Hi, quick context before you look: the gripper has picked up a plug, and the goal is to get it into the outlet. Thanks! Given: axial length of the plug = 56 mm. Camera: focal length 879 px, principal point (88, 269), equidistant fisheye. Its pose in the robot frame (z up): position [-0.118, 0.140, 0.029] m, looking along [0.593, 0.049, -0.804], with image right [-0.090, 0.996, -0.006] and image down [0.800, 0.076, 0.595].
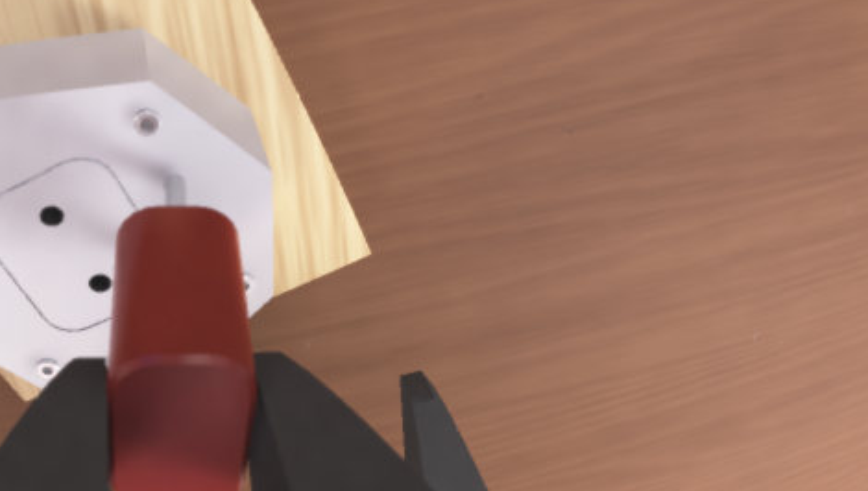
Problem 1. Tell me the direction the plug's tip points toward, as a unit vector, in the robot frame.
[-0.03, 0.05, -1.00]

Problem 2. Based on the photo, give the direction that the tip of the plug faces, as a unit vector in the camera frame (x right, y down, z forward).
[0.06, -0.62, 0.78]

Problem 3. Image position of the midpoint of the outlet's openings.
(76, 250)

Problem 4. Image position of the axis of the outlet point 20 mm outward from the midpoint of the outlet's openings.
(74, 314)

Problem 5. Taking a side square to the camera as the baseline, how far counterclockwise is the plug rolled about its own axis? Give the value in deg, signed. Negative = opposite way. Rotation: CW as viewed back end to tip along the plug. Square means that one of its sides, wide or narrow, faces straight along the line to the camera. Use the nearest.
-3

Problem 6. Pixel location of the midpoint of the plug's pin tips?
(174, 223)

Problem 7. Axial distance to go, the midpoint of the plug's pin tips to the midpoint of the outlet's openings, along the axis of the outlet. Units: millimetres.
0.5 mm

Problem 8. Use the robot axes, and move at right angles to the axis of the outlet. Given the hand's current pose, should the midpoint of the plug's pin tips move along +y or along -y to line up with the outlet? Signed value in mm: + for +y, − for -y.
-18.5

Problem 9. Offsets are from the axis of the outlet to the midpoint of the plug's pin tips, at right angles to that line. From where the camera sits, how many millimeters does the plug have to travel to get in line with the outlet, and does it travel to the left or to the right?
19.6 mm, to the left

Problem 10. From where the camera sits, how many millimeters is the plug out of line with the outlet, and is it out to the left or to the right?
19.6 mm, to the right

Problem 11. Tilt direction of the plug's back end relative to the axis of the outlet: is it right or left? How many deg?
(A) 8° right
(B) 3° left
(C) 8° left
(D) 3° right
B

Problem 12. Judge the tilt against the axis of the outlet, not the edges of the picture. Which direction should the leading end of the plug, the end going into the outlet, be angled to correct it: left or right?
left

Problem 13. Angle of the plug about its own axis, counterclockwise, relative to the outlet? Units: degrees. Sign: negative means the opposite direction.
-28

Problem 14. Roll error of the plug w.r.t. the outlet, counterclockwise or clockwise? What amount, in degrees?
clockwise, 28°

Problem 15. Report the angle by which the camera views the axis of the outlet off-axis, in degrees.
35°

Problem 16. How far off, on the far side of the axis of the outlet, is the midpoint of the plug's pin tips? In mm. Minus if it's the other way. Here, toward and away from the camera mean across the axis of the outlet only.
-5.7

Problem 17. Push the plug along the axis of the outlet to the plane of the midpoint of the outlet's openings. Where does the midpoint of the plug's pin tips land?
(174, 222)

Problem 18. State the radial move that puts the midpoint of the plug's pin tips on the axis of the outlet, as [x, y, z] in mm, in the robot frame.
[8.7, -18.5, 0.0]

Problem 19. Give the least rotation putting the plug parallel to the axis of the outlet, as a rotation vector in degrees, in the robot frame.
[-3, -2, 0]

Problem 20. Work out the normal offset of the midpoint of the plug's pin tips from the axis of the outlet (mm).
20.4 mm
